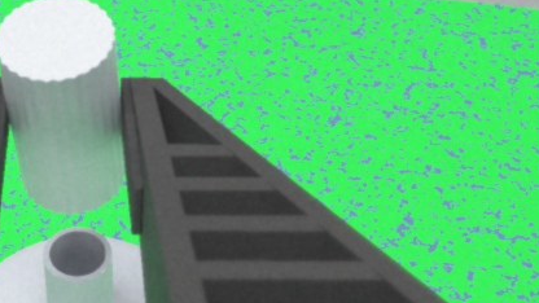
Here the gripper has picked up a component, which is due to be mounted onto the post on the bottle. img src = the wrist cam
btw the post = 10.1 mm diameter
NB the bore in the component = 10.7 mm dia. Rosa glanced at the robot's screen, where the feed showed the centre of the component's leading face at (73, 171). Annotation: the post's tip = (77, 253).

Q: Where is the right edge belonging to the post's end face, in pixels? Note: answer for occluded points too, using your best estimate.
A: (112, 251)

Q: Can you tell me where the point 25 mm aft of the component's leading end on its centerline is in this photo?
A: (55, 41)

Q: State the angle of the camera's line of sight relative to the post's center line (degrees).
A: 38 deg

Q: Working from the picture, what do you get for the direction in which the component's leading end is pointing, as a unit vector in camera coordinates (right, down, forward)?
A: [0.10, 0.67, 0.74]

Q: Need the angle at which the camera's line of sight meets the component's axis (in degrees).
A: 38 deg

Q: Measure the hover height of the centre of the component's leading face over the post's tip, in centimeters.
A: 1.75 cm

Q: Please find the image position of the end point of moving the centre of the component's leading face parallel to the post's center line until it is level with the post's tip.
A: (77, 252)

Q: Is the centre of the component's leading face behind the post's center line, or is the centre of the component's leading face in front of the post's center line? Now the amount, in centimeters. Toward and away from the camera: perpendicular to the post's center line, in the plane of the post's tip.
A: behind, 0.02 cm

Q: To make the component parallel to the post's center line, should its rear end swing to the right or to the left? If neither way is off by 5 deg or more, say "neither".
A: neither

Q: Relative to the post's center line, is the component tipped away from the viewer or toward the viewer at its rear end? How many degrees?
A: toward, 4 deg

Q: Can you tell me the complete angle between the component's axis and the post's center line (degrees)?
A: 5 deg
